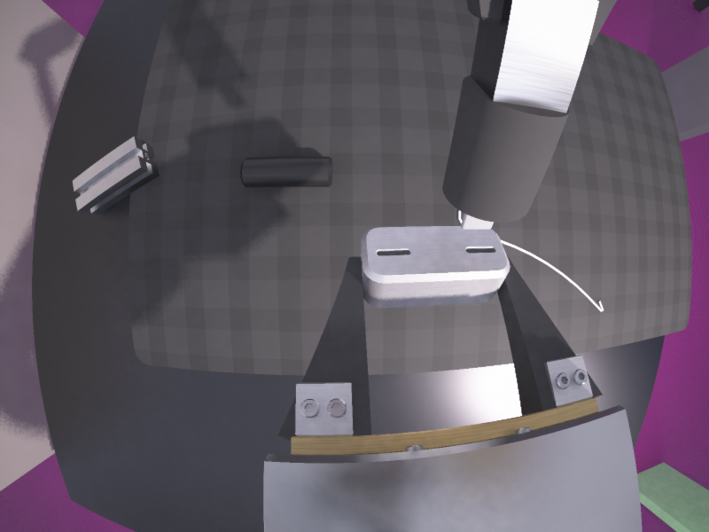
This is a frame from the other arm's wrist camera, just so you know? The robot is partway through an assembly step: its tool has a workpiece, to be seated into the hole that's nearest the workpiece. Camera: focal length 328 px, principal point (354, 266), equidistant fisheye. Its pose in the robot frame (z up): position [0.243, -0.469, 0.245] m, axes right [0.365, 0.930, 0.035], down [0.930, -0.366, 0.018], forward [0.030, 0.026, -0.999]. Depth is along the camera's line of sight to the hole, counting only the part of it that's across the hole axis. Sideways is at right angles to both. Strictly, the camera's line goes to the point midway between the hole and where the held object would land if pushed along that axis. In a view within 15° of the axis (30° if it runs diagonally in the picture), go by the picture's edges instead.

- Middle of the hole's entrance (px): (481, 249)
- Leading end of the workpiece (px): (476, 227)
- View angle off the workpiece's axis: 48 degrees
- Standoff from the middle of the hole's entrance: 0.95 cm
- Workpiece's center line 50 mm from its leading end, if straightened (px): (516, 99)
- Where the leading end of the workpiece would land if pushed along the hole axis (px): (469, 244)
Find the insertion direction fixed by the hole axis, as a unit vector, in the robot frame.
[0.60, -0.19, -0.78]
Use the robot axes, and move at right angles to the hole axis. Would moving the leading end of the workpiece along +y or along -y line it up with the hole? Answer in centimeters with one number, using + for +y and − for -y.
+0.31
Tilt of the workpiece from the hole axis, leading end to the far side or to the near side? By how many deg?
0 degrees
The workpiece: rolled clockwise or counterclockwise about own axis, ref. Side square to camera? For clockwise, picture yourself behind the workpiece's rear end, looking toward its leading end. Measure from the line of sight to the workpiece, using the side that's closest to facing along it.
Counterclockwise
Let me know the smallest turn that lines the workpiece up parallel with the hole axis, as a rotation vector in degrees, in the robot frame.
[0, 0, 0]
